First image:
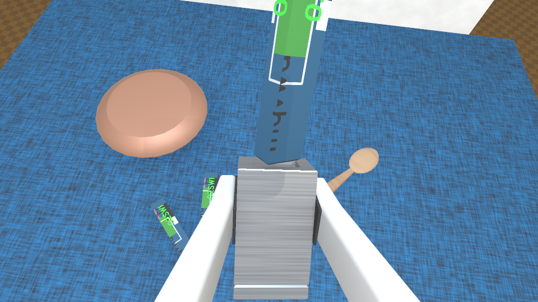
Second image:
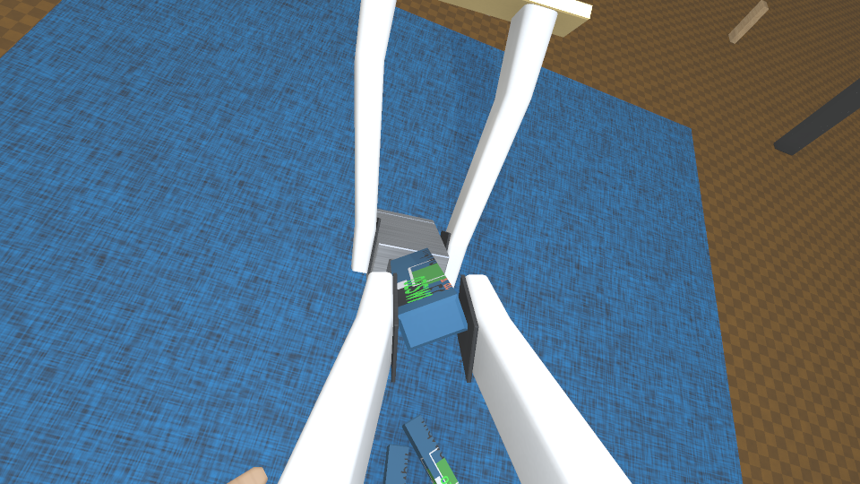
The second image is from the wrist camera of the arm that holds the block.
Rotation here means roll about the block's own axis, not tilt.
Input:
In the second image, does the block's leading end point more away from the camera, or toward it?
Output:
Away
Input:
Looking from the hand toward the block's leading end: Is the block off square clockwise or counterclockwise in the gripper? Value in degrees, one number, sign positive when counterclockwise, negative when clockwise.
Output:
+22
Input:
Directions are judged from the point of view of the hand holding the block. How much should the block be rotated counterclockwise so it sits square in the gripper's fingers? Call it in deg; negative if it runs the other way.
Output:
-22
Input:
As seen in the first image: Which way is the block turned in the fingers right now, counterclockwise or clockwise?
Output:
Counterclockwise
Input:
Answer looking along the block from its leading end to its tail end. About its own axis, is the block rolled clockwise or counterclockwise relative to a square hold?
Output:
Clockwise
